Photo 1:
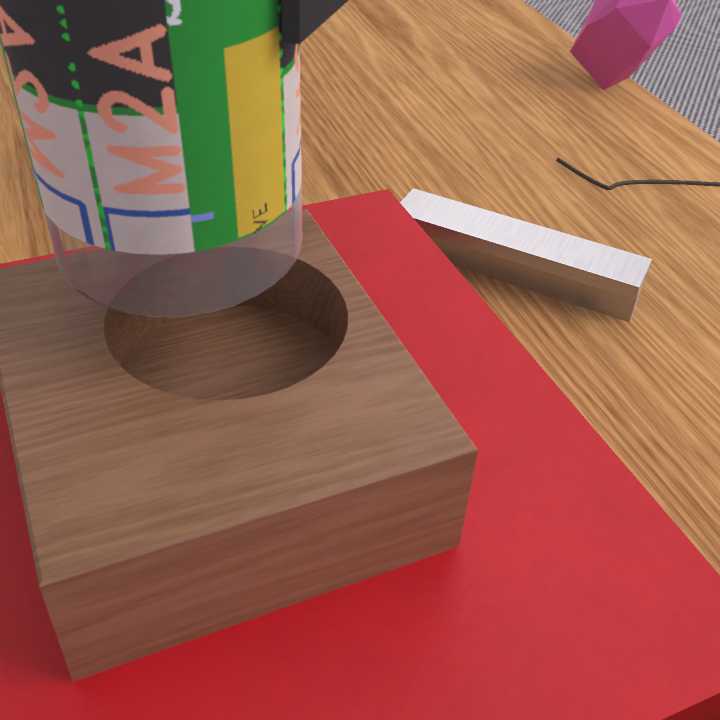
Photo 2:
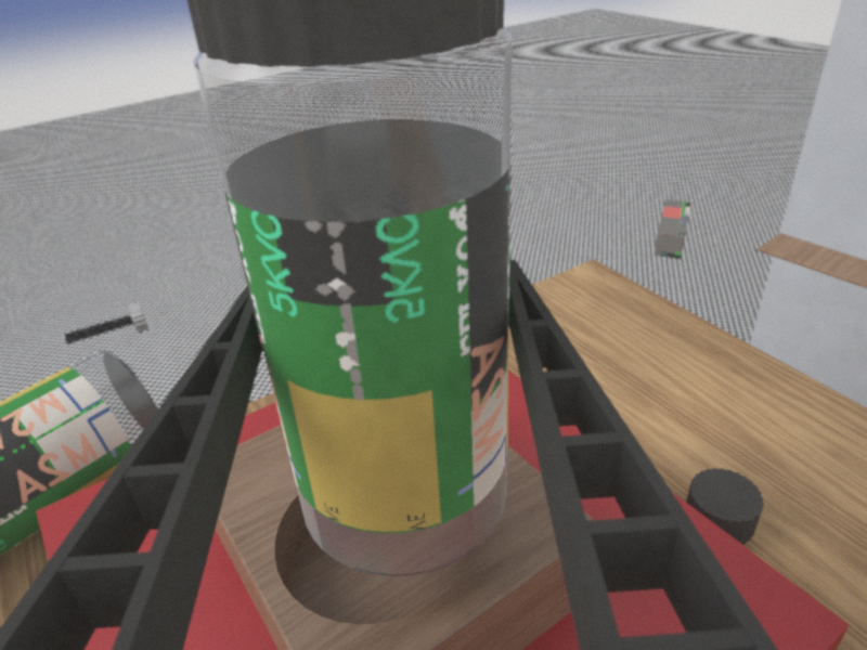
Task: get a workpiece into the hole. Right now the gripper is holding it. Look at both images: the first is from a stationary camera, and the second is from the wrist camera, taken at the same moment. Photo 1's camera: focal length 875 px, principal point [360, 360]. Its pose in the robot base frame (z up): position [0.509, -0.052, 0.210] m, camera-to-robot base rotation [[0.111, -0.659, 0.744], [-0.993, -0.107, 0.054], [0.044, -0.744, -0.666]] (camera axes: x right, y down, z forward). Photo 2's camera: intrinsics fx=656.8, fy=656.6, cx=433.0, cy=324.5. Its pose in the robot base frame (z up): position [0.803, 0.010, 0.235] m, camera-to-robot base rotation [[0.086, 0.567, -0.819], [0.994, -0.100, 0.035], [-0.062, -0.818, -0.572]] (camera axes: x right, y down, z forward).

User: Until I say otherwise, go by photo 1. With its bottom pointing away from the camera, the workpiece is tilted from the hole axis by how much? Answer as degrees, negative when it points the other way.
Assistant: +1.0
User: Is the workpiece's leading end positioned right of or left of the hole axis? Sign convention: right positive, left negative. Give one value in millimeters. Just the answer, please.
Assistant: -9.4
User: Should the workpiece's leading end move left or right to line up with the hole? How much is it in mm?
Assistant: 9.4 mm right
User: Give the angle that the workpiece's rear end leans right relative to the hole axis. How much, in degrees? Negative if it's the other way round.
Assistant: -0.9
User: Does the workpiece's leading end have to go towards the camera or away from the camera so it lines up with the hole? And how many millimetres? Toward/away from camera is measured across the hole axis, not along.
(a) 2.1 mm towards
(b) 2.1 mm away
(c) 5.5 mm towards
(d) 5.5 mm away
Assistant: c
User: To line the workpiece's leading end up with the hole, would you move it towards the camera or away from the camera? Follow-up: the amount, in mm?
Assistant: 5.5 mm towards
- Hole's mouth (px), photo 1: [227, 315]
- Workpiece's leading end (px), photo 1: [181, 245]
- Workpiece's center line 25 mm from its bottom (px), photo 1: [169, 151]
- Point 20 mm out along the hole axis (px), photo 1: [223, 248]
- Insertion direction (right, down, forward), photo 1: [-0.04, 0.74, 0.67]
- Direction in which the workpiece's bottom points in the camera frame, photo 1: [-0.03, 0.73, 0.68]
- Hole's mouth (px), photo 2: [374, 530]
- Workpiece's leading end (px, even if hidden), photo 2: [405, 492]
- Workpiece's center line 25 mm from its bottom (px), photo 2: [397, 426]
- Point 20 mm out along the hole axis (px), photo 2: [366, 485]
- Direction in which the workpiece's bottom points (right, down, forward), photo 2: [0.05, 0.83, 0.55]
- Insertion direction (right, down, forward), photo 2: [0.06, 0.82, 0.57]
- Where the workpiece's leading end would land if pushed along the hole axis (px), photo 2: [410, 533]
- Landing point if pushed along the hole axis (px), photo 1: [188, 305]
